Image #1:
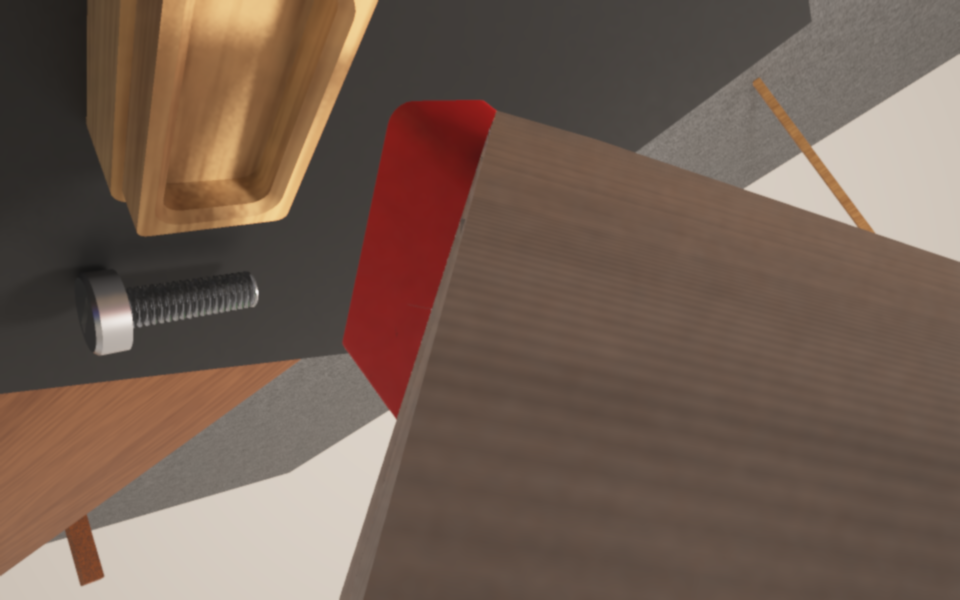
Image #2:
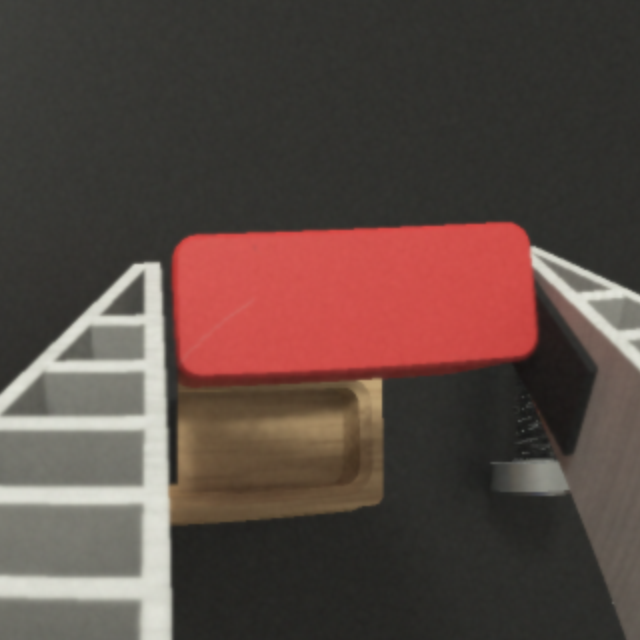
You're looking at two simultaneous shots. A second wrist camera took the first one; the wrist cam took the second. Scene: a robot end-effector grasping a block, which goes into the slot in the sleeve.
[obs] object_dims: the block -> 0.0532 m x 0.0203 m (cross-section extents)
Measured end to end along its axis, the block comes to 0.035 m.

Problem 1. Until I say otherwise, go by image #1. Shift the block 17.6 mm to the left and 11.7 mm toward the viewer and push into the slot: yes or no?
No. Tilt the block's rear end 11° to the left and 17° away from the viewer, pivoting on its leading end. Then make that move, and guide it straight in.
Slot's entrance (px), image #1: (245, 124)
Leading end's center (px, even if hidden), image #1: (408, 235)
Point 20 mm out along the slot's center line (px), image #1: (287, 219)
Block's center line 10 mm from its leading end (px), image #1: (439, 268)
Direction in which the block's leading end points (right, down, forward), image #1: [-0.59, -0.63, 0.50]
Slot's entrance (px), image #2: (252, 442)
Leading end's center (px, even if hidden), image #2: (319, 325)
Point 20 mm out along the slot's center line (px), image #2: (301, 444)
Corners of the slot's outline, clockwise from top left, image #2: (124, 391), (363, 386), (365, 484), (124, 500)
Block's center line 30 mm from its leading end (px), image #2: (355, 304)
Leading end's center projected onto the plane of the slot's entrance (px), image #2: (253, 337)
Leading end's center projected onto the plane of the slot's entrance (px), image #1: (353, 123)
